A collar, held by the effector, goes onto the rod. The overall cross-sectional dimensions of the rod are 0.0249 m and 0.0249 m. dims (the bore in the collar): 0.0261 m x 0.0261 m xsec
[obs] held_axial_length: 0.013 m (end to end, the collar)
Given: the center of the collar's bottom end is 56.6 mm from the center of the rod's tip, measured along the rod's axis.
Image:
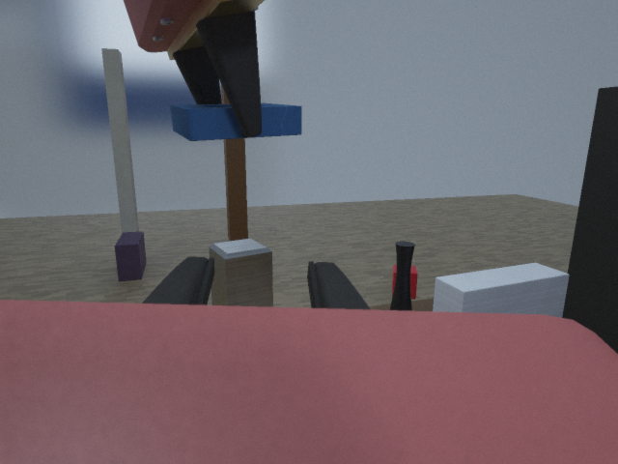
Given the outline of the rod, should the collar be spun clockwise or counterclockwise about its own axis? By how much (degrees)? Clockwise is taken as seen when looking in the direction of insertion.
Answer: counterclockwise, 5.9°
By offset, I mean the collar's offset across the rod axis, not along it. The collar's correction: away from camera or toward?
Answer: Toward the camera.
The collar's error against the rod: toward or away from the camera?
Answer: Away
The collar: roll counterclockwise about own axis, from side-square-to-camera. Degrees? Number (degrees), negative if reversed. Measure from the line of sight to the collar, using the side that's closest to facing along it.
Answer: 15.0
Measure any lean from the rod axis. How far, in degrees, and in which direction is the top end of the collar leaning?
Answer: 1.7° to the left
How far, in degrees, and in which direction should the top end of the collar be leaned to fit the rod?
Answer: 1.7° to the right
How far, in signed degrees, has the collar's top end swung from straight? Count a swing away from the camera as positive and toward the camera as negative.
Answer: -5.3°
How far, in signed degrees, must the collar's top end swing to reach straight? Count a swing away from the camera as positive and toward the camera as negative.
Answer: +5.3°
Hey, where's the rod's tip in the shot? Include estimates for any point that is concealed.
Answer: [239, 245]
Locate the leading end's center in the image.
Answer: [234, 132]
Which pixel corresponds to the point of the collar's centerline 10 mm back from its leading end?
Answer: [232, 111]
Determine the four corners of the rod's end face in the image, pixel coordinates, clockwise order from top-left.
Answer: [213, 243], [250, 238], [266, 247], [227, 253]
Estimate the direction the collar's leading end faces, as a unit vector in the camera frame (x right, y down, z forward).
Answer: [0.01, 0.94, 0.33]
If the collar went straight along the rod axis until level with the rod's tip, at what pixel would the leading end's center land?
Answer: [238, 243]
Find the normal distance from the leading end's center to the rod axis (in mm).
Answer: 4 mm
